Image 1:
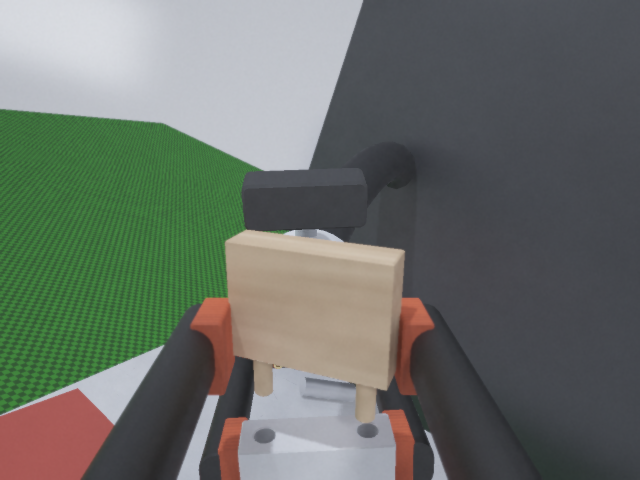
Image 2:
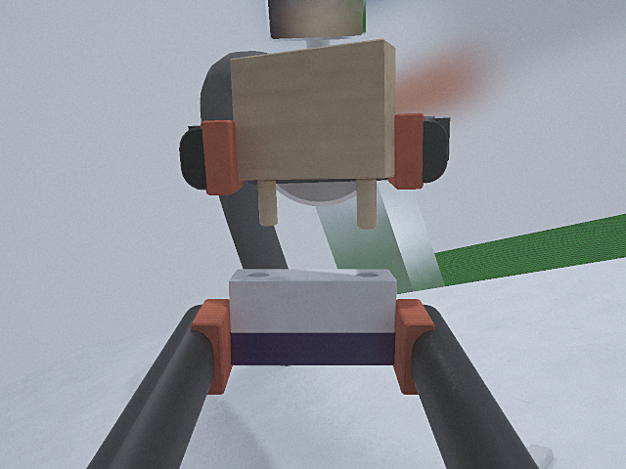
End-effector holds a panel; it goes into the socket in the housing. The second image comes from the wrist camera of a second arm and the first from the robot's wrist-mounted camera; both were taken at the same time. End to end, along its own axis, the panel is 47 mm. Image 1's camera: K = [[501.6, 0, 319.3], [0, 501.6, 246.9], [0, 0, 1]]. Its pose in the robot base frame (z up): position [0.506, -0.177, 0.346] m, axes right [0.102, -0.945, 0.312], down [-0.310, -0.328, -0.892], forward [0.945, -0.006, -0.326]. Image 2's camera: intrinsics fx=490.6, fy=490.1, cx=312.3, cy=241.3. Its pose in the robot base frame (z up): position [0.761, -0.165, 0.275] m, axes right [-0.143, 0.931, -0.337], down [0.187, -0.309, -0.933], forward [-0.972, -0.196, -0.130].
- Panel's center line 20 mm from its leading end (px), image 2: x=313, y=155
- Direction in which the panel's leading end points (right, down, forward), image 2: [0.03, 0.98, 0.17]
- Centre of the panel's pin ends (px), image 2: x=315, y=226
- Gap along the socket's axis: 13 mm
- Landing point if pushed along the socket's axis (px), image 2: x=315, y=271
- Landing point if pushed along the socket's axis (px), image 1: x=314, y=442
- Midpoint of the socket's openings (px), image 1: x=316, y=432

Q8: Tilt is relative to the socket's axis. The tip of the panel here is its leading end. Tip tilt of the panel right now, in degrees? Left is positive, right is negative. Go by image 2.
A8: -2°

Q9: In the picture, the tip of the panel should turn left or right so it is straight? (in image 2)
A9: left

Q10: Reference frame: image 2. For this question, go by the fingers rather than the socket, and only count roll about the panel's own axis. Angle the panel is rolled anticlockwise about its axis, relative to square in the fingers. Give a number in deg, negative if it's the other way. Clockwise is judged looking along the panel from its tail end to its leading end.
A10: -22
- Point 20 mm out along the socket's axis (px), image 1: x=314, y=374
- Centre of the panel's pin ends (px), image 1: x=312, y=404

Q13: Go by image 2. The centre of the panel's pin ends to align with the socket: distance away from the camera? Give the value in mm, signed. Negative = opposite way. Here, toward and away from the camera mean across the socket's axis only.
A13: -4
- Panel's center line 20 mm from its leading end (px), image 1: x=312, y=341
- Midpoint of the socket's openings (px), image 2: x=312, y=274
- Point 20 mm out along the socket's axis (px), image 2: x=312, y=202

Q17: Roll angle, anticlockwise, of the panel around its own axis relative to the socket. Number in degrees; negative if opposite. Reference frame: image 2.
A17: -24

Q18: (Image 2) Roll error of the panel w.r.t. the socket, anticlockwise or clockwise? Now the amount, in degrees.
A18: Clockwise, 24°
